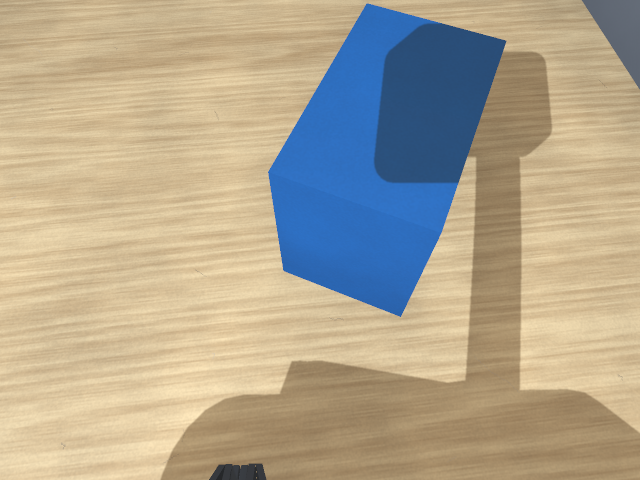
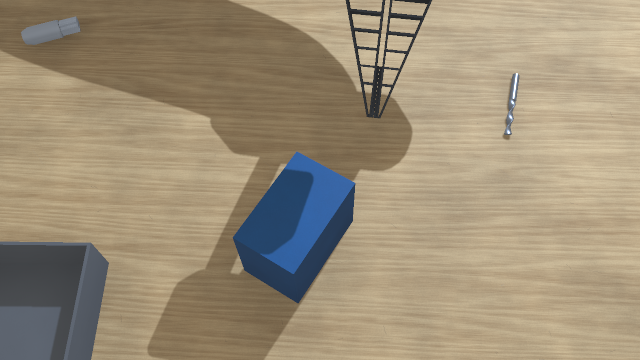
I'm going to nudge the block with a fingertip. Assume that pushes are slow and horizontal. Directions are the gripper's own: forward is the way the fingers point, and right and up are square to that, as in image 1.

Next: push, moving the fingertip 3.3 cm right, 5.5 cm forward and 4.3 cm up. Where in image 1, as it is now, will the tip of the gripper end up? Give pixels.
(366, 213)

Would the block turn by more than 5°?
No.
